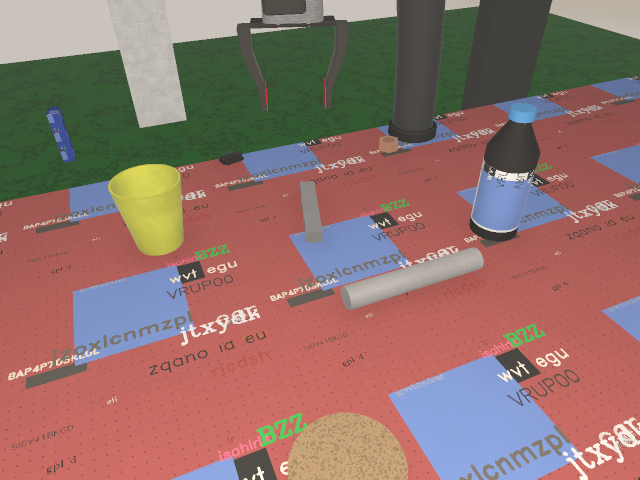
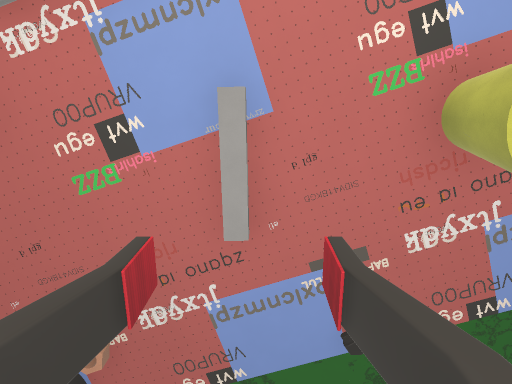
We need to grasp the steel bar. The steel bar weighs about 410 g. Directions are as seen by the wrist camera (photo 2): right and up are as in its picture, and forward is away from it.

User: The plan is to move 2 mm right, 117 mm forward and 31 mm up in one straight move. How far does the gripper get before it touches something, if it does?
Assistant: All the way

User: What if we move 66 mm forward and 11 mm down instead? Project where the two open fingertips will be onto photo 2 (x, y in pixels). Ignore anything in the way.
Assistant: [187, 255] and [301, 255]

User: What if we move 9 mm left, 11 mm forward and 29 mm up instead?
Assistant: [144, 193] and [299, 193]
